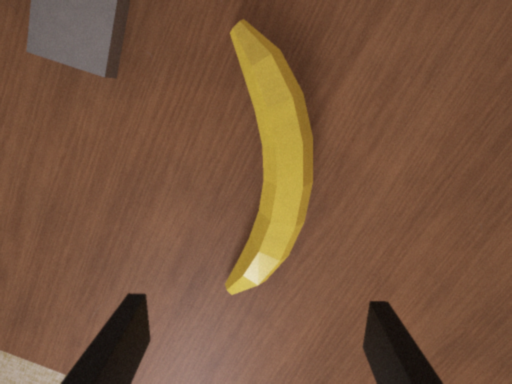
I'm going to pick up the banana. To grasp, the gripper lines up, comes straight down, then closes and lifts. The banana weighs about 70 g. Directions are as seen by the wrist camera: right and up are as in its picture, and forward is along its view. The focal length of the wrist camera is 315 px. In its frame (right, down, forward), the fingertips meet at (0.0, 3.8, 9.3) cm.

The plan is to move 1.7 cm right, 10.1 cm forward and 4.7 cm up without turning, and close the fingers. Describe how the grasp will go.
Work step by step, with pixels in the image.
Open fingertips: (232, 175) and (336, 178)
Their height above the table: 0.6 cm
Way in: clear.
The fingers overlap it by 1.9 cm from their tips.
Width at the pads: 2.9 cm
Once gripped, the pads press on it head-on.
Weight: about 70 g
Center of mass: (274, 179), 0.8 cm horizontally from the middle of where it's gripped
The pads can hold that.
Answer: It's held firmly, and lifts cleanly.
